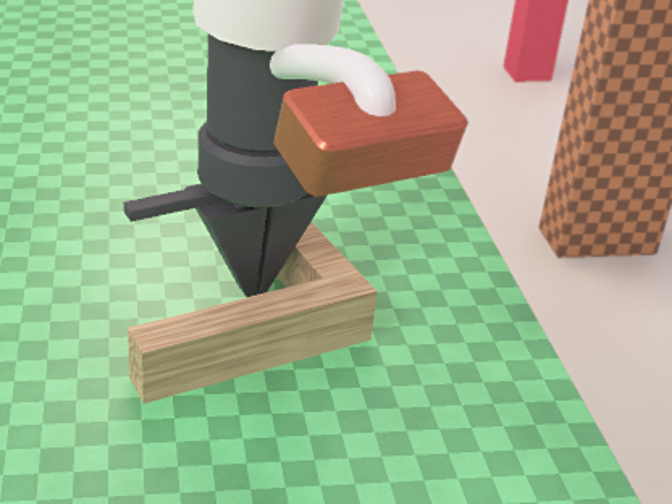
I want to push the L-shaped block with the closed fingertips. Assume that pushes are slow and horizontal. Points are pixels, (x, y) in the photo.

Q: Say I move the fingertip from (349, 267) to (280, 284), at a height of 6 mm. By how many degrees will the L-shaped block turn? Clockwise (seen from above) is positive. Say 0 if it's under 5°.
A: -10
